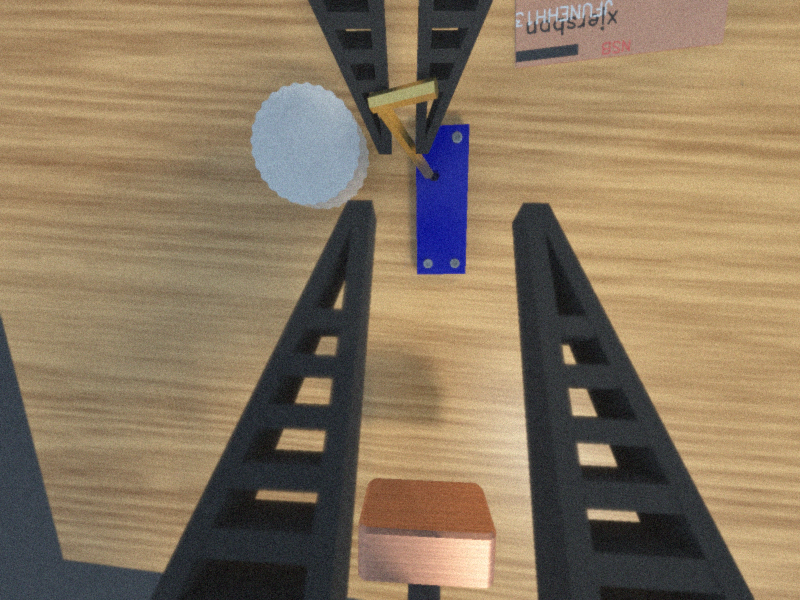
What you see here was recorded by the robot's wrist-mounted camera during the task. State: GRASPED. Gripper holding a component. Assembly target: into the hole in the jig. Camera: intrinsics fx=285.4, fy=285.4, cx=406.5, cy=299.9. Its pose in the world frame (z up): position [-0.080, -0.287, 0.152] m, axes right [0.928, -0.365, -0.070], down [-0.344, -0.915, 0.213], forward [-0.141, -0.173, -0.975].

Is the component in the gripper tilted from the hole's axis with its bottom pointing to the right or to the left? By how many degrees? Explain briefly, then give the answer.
Bottom at (428, 174)
50 mm back along its center line: (380, 103)
If it were straight, that would be at (429, 136)
The difference has a component of 50.0 px to the left
At about 3.34 px/mm, that's 50.0 / 3.34 = 15.0 mm
Its upper end leans asin(15.0 / 50) = 17° that way, so its bottom points to the right
=> right, 17°

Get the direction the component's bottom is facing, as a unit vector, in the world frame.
[0.20, -0.31, -0.93]

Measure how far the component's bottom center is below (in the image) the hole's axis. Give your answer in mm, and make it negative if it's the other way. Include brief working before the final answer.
Bottom at (428, 174), hole at (434, 175)
Gap along the axis ≈ 0.9 mm
Pushed straight in, it lands at (428, 174)
Its miss has a component of 1.2 px toward the top of the picture
Scale that way ≈ 2.29 px/mm
Offset = 1.2 / 2.29 = 0.5 mm
=> -0.5

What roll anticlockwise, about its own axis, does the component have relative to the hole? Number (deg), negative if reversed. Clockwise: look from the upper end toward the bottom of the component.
0

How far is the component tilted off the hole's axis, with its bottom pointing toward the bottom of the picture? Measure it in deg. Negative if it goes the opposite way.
12

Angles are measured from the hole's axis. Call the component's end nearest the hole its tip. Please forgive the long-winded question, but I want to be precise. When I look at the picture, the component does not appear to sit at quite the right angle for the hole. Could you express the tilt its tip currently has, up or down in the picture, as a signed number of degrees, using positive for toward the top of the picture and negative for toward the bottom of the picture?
-12°

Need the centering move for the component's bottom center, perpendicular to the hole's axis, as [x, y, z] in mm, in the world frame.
[2.3, -1.4, 0.0]

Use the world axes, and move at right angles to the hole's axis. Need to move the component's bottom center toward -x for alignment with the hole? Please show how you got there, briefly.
Move to the right ≈ 2.6 mm, along [0.93, -0.37, 0.00]
Move toward the bottom of the picture ≈ 0.5 mm, along [-0.37, -0.93, 0.00]
x: 2.6 × 0.93 + 0.5 × -0.37 = 2.2 mm
=> no

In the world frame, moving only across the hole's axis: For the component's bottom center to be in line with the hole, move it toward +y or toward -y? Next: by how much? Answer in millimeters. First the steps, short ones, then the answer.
Move to the right ≈ 2.6 mm, along [0.93, -0.37, 0.00]
Move toward the bottom of the picture ≈ 0.5 mm, along [-0.37, -0.93, 0.00]
y: 2.6 × -0.37 + 0.5 × -0.93 = -1.4 mm
=> -y, 1.4 mm

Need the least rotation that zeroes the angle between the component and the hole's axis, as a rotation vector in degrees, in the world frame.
[18, 12, 0]

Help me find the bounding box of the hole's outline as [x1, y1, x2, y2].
[428, 169, 439, 181]

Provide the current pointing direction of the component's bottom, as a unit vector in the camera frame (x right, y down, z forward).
[0.36, 0.02, 0.93]

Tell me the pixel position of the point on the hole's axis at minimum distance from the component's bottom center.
(434, 175)
